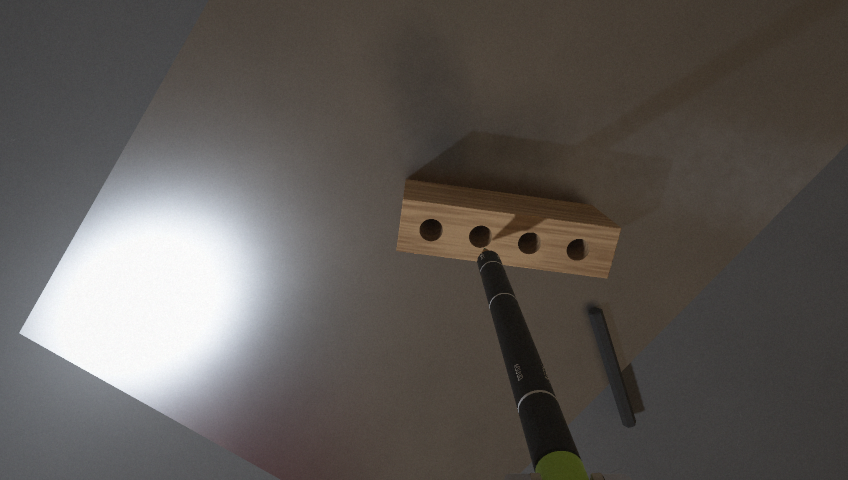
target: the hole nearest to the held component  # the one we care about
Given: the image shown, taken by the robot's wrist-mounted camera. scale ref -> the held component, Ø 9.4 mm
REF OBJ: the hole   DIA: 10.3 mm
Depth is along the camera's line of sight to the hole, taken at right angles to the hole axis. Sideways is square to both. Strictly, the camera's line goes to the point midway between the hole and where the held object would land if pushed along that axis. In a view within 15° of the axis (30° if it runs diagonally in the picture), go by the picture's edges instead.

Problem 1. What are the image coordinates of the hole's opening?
(480, 236)
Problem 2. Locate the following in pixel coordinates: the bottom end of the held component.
(484, 249)
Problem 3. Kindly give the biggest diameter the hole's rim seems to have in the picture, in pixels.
23
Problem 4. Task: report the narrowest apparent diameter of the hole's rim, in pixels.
22
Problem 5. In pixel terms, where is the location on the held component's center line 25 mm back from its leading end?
(491, 270)
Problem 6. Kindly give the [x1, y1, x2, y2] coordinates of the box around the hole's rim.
[468, 225, 492, 247]
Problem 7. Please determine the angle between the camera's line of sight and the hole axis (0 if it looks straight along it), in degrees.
19.1
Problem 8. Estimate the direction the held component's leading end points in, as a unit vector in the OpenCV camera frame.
[0.00, -0.31, 0.95]
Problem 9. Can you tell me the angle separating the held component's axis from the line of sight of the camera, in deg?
20.3
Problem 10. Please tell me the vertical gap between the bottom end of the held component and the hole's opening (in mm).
4.9
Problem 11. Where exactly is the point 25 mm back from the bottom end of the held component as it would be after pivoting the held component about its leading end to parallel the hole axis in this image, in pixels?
(492, 270)
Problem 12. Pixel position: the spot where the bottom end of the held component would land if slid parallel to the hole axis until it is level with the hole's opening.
(483, 245)
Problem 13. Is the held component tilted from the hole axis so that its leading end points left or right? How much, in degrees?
0.4° right
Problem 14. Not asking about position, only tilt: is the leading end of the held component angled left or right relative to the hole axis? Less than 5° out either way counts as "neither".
neither
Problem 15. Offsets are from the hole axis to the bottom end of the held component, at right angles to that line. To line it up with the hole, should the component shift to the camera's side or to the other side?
the camera's side
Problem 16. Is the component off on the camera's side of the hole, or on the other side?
the other side
